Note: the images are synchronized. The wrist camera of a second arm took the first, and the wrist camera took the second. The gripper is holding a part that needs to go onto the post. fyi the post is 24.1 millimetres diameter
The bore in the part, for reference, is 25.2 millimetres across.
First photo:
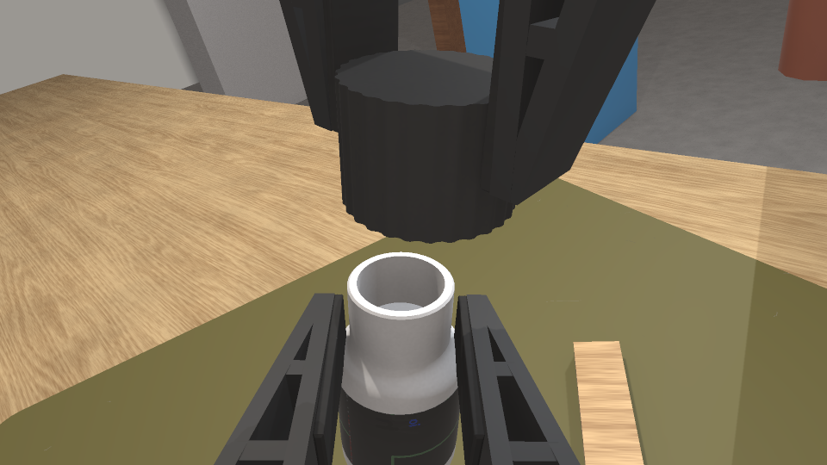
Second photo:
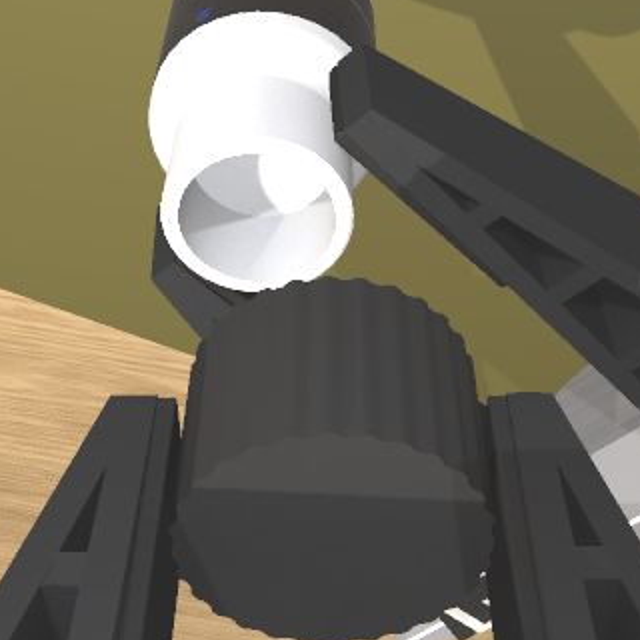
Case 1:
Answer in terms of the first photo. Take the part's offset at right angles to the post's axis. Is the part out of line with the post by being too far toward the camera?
Yes

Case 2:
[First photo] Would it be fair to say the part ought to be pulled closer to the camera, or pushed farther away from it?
pushed

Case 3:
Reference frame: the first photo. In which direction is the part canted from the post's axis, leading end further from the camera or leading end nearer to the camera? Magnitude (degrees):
0 deg

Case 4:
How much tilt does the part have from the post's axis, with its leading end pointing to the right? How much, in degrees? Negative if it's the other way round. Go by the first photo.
0
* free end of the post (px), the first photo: (400, 281)
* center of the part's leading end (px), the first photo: (428, 195)
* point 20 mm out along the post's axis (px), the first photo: (401, 203)
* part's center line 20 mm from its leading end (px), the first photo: (433, 85)
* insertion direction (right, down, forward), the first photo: [-0.02, 0.84, 0.55]
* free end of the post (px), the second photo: (257, 220)
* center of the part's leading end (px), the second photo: (333, 387)
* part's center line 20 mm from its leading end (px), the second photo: (333, 531)
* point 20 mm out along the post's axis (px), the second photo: (248, 324)
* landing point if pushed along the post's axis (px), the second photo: (332, 241)
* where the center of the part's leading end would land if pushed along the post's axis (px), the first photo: (423, 307)

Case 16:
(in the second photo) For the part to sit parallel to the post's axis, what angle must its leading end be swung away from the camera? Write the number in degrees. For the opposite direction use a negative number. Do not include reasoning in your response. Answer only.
0
